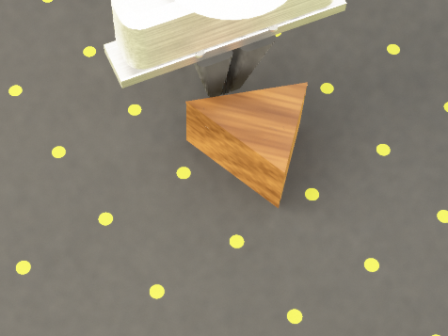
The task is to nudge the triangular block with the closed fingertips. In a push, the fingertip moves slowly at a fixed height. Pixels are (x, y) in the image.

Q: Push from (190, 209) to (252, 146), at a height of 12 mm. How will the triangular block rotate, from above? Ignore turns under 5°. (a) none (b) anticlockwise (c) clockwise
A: a
